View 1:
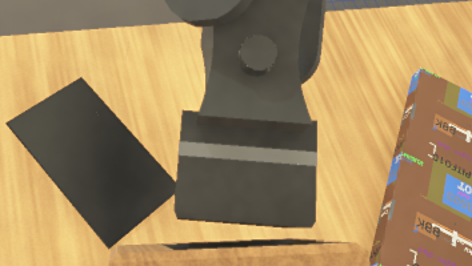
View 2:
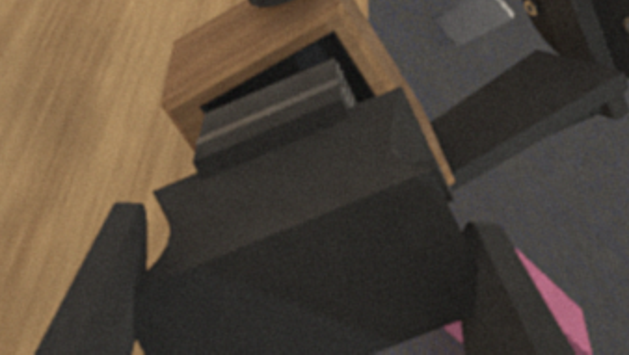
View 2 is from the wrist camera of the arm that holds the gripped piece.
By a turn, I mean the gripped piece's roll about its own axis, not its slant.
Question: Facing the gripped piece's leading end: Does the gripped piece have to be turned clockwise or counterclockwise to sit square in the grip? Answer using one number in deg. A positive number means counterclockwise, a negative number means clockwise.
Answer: +27
